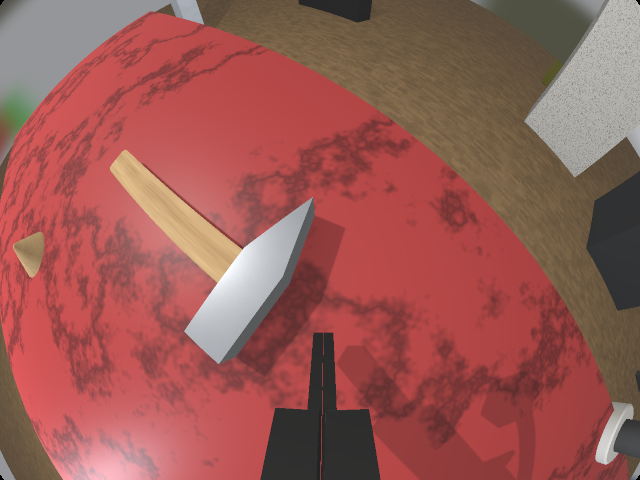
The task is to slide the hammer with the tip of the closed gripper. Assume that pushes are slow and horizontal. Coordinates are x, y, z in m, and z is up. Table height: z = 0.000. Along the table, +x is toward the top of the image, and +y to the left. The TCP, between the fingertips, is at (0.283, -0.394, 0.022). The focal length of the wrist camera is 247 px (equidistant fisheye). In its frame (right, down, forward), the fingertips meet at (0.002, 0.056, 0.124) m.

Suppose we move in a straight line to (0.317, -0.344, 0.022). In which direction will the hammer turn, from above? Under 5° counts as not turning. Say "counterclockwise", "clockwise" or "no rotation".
no rotation

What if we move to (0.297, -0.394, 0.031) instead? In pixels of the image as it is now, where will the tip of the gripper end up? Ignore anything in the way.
(323, 319)
